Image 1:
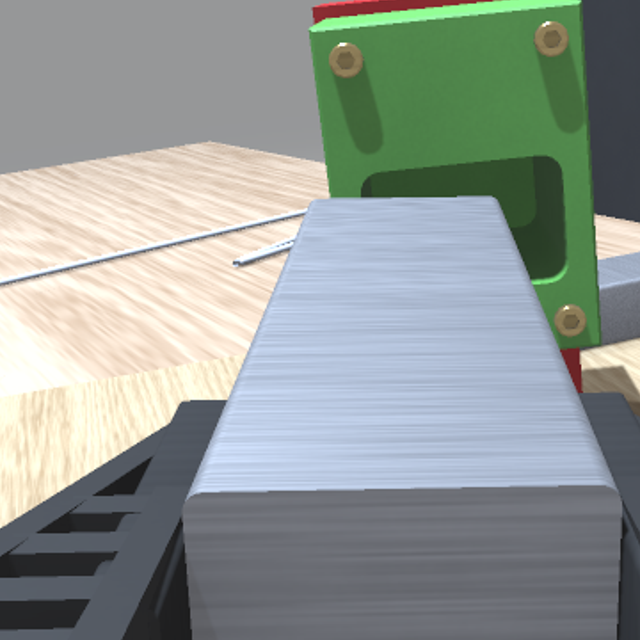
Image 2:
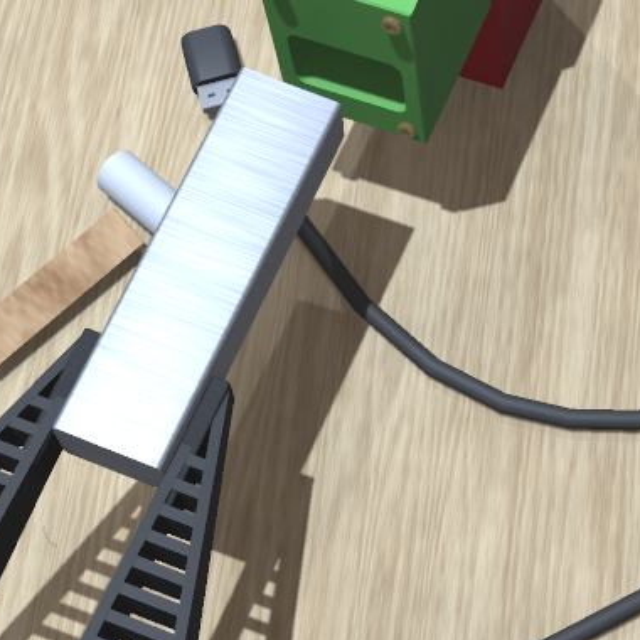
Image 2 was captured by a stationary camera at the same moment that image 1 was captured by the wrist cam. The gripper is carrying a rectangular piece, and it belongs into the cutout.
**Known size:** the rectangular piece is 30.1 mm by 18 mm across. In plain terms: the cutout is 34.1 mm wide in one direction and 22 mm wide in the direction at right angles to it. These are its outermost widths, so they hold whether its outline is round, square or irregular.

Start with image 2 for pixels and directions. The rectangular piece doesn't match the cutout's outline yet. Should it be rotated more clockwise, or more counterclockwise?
It should be rotated more counterclockwise.
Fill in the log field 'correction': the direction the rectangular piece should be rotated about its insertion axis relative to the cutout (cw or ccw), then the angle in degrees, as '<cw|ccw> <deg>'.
ccw 5
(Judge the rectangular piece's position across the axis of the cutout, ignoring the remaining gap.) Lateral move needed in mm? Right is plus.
9.7 mm
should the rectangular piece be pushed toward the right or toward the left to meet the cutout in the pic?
toward the right
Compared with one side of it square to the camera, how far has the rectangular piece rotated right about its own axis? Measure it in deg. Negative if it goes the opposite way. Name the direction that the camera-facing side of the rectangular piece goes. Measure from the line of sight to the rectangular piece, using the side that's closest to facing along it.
-18
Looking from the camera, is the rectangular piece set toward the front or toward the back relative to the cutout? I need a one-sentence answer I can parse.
It is set toward the back.
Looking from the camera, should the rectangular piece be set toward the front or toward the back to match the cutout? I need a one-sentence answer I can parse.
It should be set toward the front.
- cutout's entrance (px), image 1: (465, 228)
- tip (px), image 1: (404, 253)
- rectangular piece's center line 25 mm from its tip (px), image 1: (404, 292)
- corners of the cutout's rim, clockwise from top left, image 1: (358, 174), (561, 153), (569, 280), (373, 301)
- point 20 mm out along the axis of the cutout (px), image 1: (472, 253)
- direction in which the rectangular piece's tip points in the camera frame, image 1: [-0.02, -0.31, 0.95]
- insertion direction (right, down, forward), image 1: [-0.03, -0.31, 0.95]
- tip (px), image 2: (293, 103)
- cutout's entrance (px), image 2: (347, 74)
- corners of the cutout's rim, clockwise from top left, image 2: (285, 32), (400, 67), (407, 114), (297, 80)
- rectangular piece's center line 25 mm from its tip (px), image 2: (255, 176)
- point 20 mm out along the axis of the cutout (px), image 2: (319, 131)
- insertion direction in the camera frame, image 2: [0.36, -0.88, 0.32]
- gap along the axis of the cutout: 13.7 mm
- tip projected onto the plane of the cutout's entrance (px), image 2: (312, 64)
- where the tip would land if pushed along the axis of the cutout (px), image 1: (404, 236)
